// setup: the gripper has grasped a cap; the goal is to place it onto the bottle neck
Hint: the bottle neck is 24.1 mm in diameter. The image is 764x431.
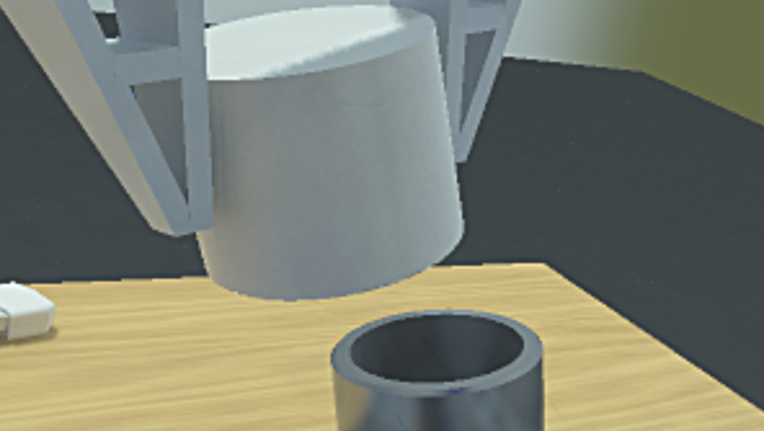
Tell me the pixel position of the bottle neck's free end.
(437, 346)
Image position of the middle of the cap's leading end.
(337, 244)
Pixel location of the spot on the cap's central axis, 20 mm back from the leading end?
(300, 64)
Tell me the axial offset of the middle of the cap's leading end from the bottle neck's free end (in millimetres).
11.6 mm
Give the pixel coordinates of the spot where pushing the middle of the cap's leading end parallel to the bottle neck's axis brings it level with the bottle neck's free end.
(345, 340)
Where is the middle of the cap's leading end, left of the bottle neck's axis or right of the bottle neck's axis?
Left
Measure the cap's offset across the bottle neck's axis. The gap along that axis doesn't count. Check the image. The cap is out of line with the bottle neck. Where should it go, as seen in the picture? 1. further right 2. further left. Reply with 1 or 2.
1
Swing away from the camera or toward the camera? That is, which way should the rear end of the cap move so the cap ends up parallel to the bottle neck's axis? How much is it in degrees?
Away, 5°
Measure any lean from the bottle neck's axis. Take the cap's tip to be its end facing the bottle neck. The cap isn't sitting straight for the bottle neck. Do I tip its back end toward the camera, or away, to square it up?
Away
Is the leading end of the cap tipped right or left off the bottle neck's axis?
Right
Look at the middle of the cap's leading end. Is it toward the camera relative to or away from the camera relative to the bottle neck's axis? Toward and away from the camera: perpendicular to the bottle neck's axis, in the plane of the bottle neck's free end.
Away
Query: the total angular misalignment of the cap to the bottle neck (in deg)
7°
